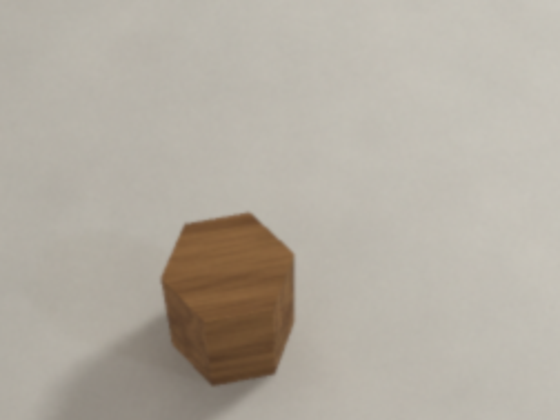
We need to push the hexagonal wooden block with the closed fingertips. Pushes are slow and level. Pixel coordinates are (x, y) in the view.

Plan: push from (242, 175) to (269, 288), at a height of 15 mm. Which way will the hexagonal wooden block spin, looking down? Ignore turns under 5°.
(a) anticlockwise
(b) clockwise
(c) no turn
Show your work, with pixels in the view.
In the view, it goes mostly down.
The center of mass is at (230, 300). Projected to the push's height, it's at (231, 312).
The push's line passes right of the center of mass.
Pushing down, right of the center of mass, turns it clockwise.
Answer: b
